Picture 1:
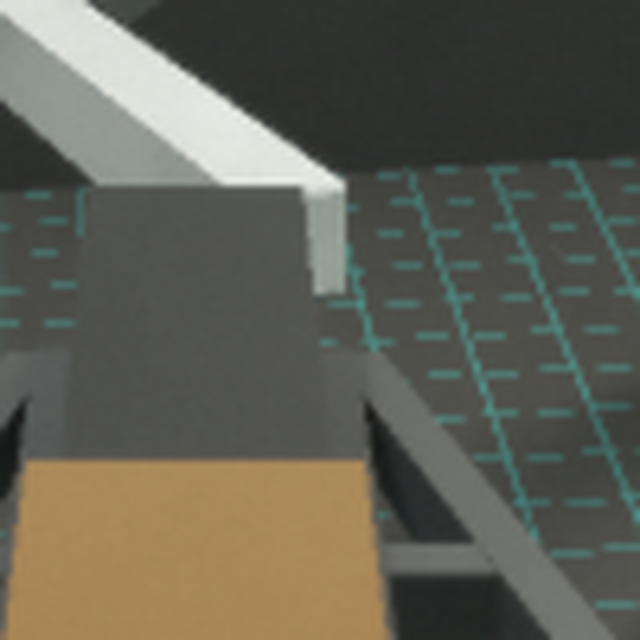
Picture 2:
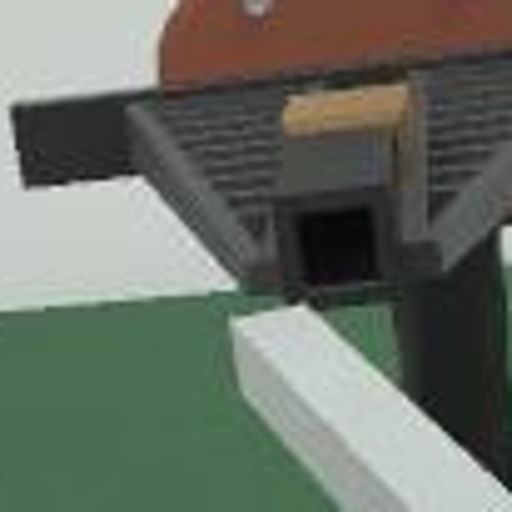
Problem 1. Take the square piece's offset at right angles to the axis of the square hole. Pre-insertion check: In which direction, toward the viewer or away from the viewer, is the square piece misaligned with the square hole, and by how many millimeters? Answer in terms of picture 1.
Away from the viewer, 5.6 mm
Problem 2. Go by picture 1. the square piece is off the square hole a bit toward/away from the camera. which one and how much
away, 5.6 mm
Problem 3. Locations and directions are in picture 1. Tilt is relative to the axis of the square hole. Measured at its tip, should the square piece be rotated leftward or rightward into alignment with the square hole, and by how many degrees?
Leftward, 19°
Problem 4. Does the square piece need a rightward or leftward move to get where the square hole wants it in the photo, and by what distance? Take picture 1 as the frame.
Leftward, 6.7 mm
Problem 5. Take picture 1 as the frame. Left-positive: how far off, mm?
-6.7 mm
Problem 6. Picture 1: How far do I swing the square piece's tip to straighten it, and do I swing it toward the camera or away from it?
3°, away from the camera
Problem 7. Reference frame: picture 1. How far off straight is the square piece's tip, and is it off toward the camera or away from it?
3°, toward the camera
